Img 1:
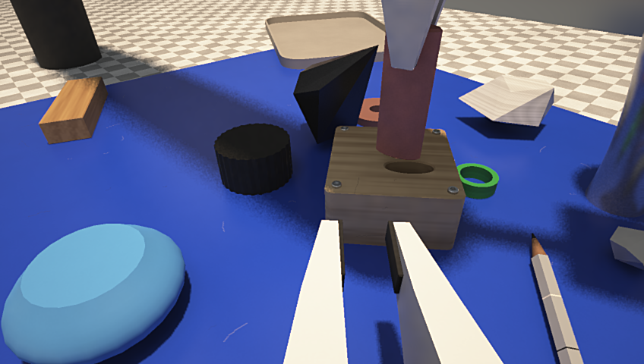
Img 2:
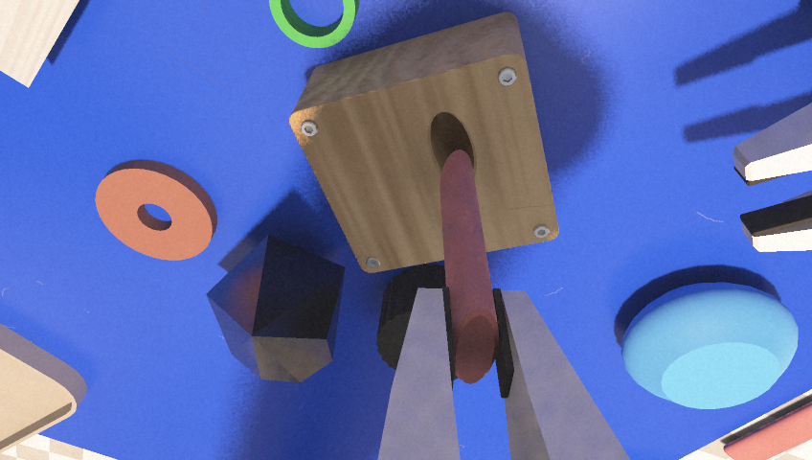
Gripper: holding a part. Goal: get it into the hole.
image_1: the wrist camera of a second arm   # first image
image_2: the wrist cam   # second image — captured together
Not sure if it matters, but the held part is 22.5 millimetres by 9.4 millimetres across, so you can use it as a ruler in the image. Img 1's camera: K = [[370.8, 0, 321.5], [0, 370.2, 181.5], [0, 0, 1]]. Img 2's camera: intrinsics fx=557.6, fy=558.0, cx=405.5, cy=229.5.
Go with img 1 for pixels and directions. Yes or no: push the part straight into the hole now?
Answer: No. Swing the part's rear end 4.3° away from the camera, pivoting on its tip. Roll it 19.2° counterclockwise, as seen from its rear end. Shift the part 0.0066 m right. Then push it straight in.
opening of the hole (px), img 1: [409, 166]
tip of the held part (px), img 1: [397, 153]
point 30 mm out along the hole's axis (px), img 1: [416, 111]
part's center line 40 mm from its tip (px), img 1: [407, 78]
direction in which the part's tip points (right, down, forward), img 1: [0.02, 0.77, 0.64]
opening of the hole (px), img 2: [452, 150]
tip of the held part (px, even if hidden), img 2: [456, 182]
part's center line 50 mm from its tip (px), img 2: [470, 307]
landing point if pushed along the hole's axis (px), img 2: [456, 169]
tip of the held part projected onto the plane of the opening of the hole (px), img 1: [396, 165]
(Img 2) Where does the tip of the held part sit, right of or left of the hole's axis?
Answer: right
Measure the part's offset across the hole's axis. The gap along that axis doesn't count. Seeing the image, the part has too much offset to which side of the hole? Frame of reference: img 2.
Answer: The right
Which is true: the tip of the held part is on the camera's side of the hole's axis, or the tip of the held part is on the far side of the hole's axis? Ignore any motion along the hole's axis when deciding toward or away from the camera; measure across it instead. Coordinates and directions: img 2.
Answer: far side
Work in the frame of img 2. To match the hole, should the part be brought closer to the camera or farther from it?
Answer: Closer
